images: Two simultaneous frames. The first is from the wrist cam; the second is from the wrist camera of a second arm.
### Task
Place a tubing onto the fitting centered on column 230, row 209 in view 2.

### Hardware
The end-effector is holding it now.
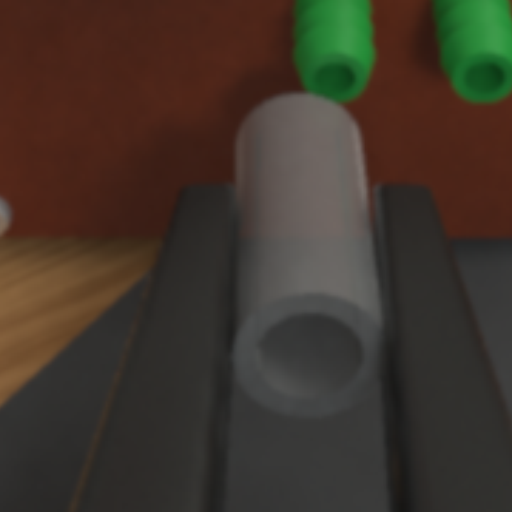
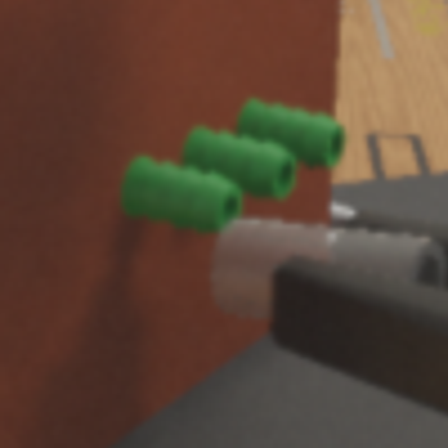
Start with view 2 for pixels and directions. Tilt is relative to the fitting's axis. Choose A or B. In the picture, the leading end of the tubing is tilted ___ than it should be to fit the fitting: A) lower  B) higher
A
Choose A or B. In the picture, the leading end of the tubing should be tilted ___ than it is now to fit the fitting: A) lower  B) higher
B
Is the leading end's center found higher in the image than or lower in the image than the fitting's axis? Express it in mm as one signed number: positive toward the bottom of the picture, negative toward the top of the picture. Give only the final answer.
8
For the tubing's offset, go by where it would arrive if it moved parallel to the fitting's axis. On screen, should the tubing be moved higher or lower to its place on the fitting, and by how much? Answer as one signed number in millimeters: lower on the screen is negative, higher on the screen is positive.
+8 mm
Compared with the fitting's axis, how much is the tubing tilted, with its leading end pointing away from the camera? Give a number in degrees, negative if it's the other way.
1
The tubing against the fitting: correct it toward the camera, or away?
away
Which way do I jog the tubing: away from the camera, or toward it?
away
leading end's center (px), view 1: (298, 145)
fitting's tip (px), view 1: (335, 78)
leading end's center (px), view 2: (233, 265)
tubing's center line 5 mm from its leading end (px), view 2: (261, 269)
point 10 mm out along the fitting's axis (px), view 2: (285, 223)
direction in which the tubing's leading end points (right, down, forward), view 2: [-0.86, -0.09, 0.50]
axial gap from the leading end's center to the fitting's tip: 4 mm
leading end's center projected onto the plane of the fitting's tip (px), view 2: (214, 260)
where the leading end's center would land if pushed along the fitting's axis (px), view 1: (298, 124)
